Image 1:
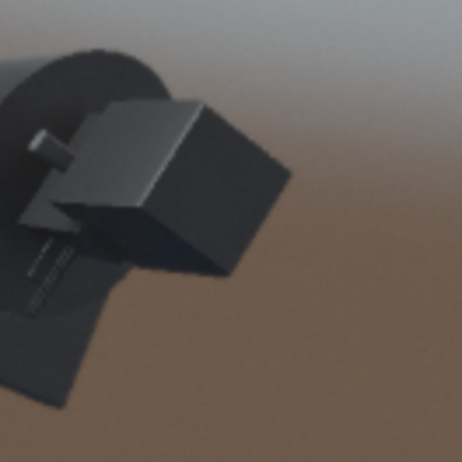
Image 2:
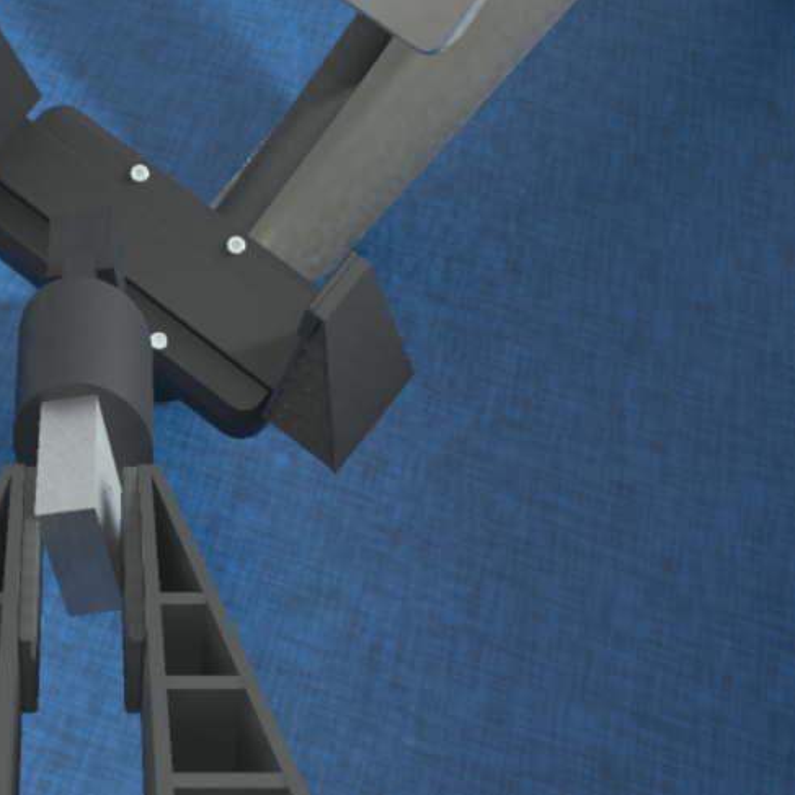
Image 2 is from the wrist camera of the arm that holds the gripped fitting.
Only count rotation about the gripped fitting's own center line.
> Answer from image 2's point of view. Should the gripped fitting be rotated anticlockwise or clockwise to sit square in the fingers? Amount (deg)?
clockwise, 11°
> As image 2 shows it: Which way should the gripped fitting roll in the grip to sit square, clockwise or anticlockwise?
clockwise
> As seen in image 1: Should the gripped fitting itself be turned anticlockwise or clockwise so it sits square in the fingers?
anticlockwise
